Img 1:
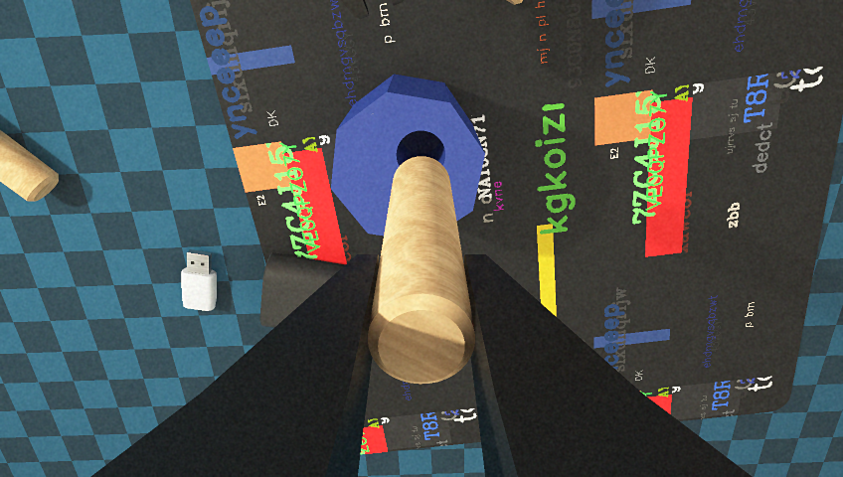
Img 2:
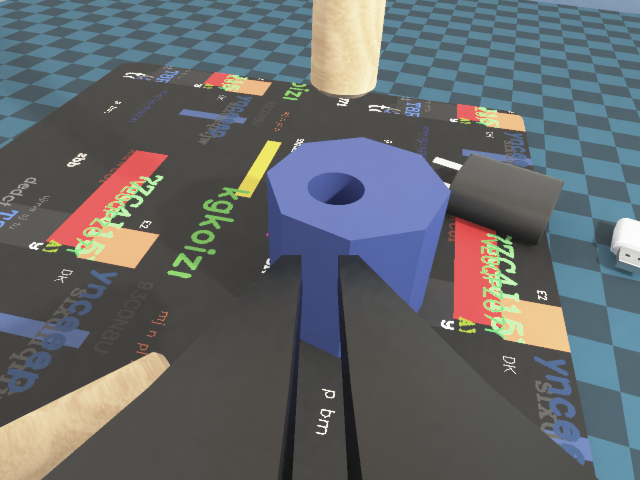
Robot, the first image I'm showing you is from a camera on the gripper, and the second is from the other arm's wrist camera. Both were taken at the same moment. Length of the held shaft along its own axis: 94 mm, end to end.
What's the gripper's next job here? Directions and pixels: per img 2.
It's lined up and straight, so slide it straight in.
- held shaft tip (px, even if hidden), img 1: x=421, y=182
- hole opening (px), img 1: x=420, y=155
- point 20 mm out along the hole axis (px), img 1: x=420, y=169
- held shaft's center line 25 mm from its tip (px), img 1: x=421, y=208
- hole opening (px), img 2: x=336, y=188
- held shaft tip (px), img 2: x=342, y=87
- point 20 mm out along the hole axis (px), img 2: x=340, y=135
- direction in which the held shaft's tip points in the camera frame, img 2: [-0.04, 0.76, 0.65]
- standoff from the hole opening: 35.9 mm
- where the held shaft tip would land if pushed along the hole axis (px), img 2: x=335, y=187
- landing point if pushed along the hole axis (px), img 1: x=421, y=155
